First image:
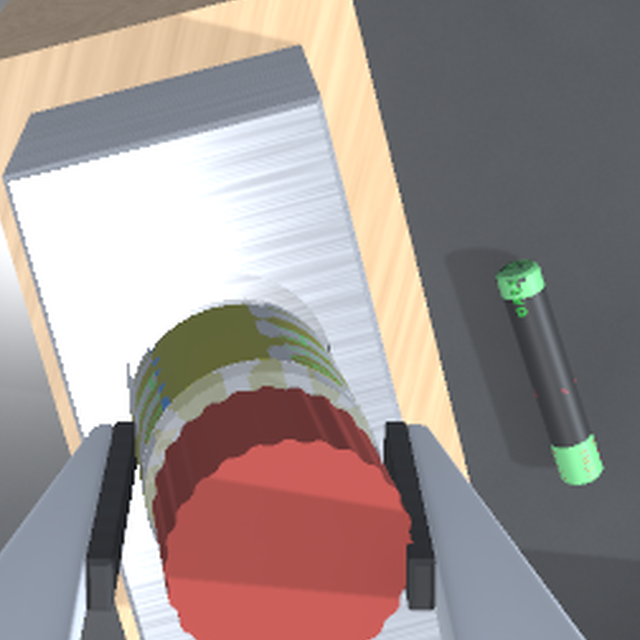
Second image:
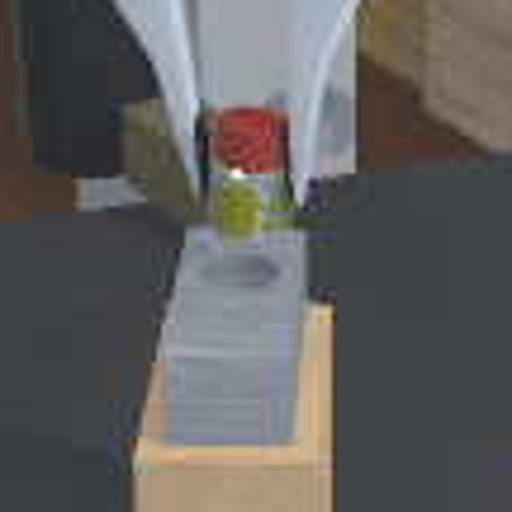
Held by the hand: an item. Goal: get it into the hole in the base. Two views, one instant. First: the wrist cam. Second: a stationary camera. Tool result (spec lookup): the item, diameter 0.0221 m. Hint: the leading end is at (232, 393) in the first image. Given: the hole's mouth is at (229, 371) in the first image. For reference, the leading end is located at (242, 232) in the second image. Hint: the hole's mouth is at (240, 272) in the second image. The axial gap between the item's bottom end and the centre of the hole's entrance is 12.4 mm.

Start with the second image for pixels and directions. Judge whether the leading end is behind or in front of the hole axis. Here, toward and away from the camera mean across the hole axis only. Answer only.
behind

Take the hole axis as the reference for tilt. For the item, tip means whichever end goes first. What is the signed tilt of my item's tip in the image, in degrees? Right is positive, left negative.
-6.2°

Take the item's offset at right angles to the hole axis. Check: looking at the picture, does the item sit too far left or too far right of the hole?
Too far right

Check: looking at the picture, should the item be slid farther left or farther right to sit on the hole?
Farther left
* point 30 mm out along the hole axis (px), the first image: (236, 494)
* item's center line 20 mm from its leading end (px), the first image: (260, 472)
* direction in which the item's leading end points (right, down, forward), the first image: [-0.15, -0.16, 0.98]
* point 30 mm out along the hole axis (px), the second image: (238, 184)
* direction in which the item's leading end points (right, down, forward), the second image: [-0.14, 0.87, 0.47]
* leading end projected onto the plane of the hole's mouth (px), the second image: (243, 268)
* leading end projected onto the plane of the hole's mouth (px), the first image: (229, 349)
